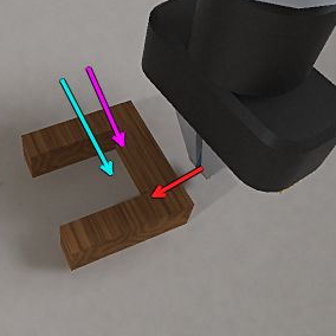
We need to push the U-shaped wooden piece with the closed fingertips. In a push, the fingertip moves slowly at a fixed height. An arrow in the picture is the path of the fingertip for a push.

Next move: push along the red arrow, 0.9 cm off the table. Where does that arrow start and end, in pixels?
From [201, 168] to [153, 195]

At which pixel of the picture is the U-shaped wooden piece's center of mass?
[113, 175]

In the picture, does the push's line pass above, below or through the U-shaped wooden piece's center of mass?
Below it

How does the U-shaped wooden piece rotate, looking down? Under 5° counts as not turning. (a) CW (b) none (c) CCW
a
